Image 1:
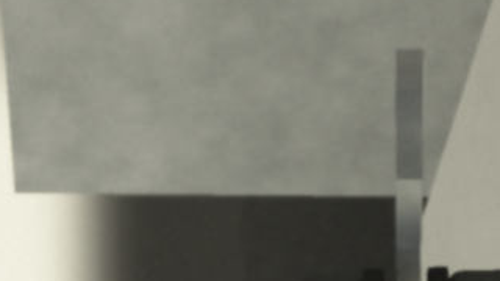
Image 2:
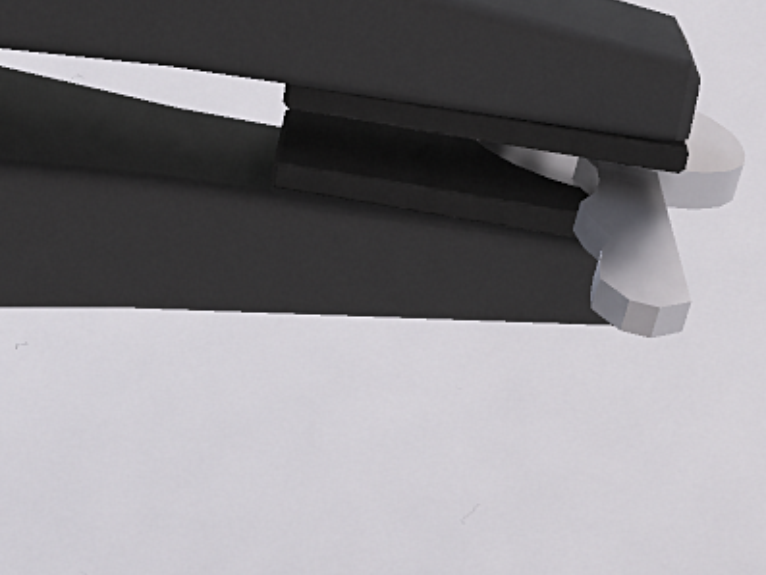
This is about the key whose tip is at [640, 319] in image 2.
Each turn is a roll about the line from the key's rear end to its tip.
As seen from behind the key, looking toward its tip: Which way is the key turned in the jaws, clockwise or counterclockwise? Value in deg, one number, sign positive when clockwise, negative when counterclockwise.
-5.0

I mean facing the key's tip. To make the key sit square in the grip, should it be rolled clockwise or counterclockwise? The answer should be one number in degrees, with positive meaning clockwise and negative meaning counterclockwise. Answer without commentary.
-5.0

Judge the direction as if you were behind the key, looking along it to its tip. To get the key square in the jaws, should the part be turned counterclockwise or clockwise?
clockwise
